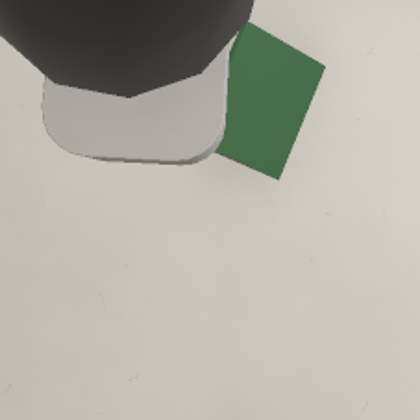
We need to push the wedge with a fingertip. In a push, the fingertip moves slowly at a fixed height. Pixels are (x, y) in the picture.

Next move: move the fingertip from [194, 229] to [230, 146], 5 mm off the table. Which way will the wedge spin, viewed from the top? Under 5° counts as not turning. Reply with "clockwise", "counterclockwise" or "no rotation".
no rotation
